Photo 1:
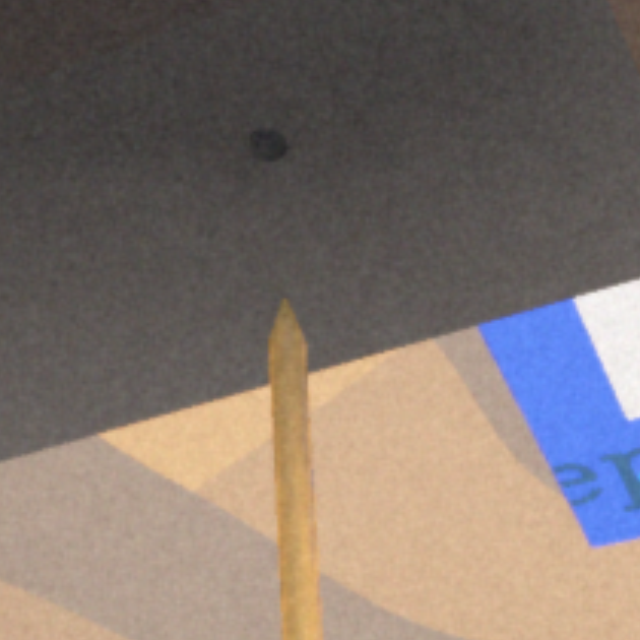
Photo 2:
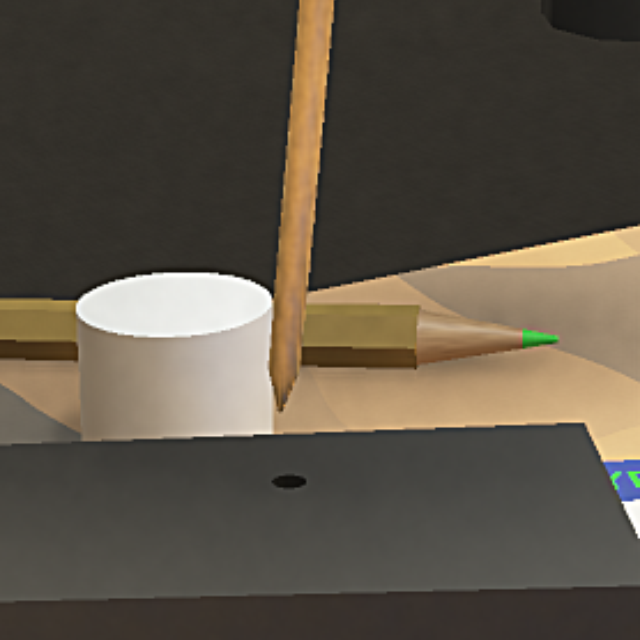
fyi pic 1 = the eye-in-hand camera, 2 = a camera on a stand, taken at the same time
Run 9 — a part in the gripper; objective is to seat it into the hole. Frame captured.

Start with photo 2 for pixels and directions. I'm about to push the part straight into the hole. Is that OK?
Not yet. Tilt the part's tail end 4.8 degrees left and 3.1 degrees away from the camera, pivoting on its leading end. Shift the part 0.7 mm right and 6.3 mm away from the camera. Then guide it straight in.
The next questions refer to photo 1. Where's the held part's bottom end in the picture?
x=284, y=300
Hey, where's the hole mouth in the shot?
x=266, y=145
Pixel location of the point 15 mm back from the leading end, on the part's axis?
x=293, y=460
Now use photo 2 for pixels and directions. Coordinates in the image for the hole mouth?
x=289, y=481
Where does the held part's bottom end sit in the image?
x=280, y=411
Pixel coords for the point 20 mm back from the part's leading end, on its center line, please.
x=299, y=195
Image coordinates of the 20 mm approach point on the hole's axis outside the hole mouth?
x=288, y=274
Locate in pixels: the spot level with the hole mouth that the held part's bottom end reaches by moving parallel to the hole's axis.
x=280, y=509
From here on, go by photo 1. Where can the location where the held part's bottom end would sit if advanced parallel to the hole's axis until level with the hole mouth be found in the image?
x=292, y=208
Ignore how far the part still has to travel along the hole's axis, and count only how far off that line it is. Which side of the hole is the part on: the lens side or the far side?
the far side
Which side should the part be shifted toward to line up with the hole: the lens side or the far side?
the lens side
